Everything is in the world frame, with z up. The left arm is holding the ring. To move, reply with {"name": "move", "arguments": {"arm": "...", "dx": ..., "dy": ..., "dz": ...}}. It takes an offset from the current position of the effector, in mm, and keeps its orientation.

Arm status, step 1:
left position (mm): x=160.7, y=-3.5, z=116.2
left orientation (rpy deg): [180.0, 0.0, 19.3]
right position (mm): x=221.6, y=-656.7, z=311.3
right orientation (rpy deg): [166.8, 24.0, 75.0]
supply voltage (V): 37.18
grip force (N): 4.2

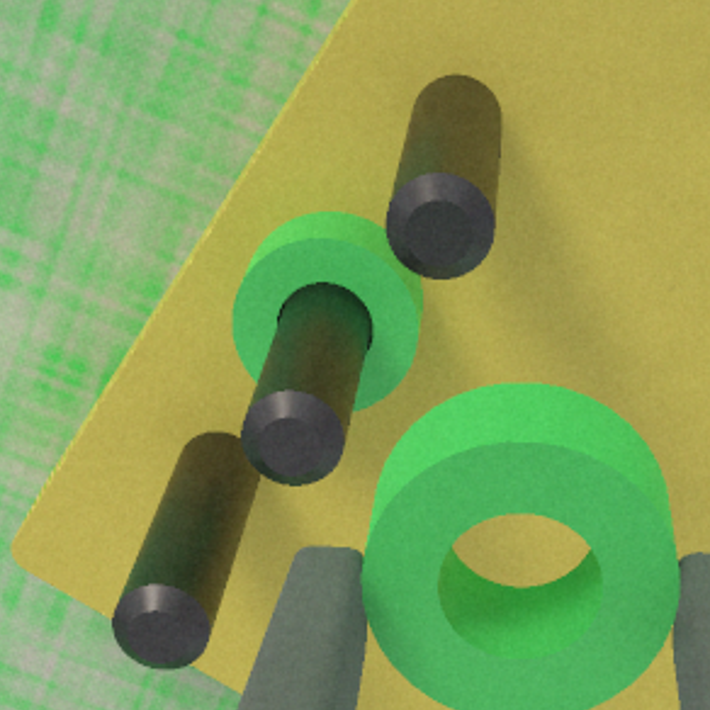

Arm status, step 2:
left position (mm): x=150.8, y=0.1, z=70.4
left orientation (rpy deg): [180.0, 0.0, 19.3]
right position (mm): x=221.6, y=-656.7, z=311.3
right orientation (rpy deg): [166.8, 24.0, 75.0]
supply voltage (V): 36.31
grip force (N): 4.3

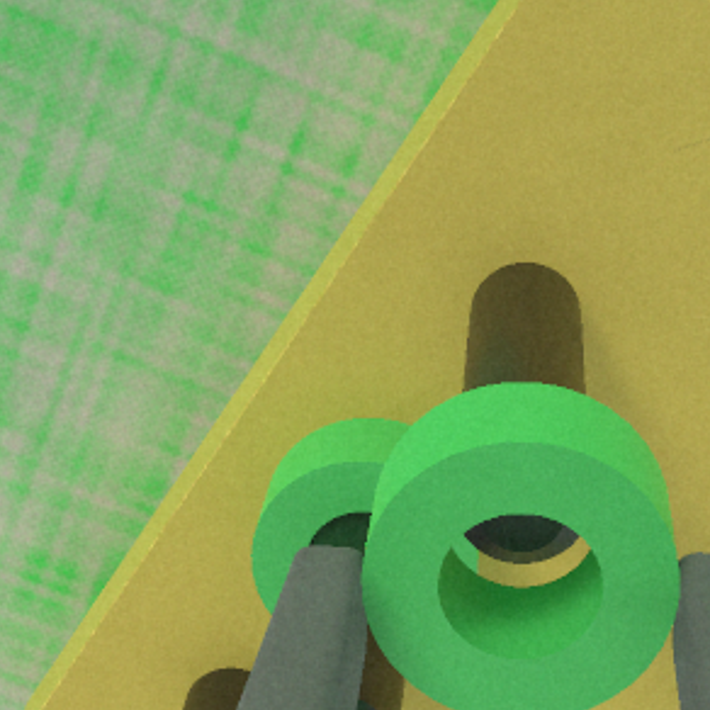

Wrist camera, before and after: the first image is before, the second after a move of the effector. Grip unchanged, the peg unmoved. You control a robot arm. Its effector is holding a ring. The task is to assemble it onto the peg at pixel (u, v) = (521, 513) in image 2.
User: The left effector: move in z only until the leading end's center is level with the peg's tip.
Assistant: {"name": "move", "arguments": {"arm": "left", "dx": 0.0, "dy": 0.0, "dz": -1.1}}
